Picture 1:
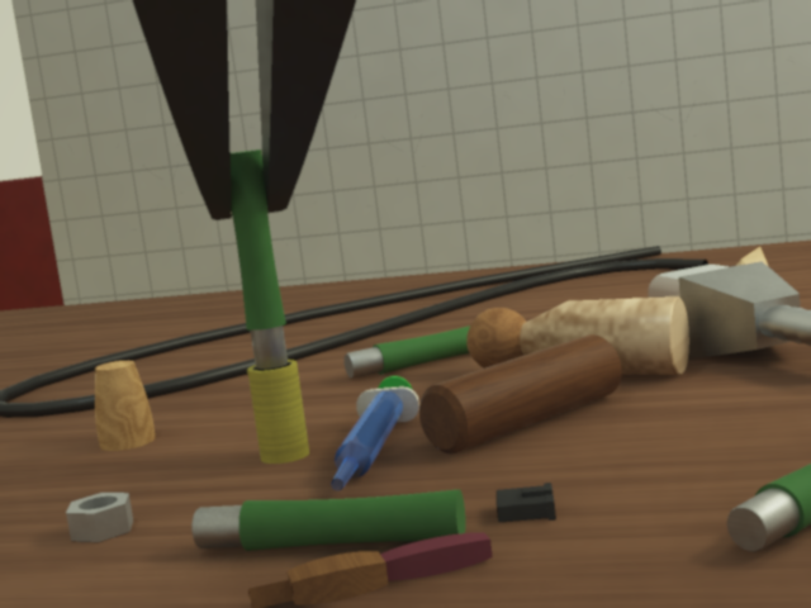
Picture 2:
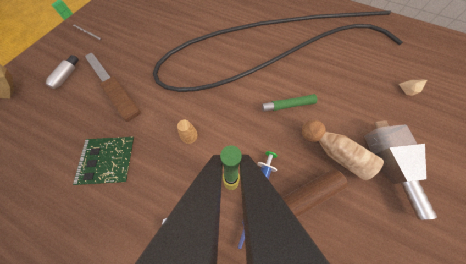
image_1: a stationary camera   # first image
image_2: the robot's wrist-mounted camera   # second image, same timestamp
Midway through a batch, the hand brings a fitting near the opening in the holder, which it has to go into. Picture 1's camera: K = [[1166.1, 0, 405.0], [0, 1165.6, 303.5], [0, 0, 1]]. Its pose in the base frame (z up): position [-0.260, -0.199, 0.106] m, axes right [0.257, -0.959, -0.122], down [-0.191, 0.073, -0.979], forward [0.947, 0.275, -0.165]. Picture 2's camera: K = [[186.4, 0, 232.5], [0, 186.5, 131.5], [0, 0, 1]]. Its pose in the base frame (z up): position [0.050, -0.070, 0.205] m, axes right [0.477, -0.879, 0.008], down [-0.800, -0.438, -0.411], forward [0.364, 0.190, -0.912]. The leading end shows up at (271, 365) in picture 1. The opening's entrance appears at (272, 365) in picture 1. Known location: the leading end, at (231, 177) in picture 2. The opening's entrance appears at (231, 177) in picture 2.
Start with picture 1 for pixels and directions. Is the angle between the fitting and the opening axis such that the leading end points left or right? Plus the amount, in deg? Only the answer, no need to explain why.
0°
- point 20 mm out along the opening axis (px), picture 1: (263, 304)
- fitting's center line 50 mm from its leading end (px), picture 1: (249, 210)
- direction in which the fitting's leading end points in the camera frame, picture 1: [0.12, 0.98, 0.16]
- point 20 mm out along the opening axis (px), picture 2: (231, 172)
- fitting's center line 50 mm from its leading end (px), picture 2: (231, 163)
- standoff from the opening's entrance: 0.2 mm
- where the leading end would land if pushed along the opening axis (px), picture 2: (231, 177)
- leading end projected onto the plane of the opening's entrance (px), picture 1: (271, 366)
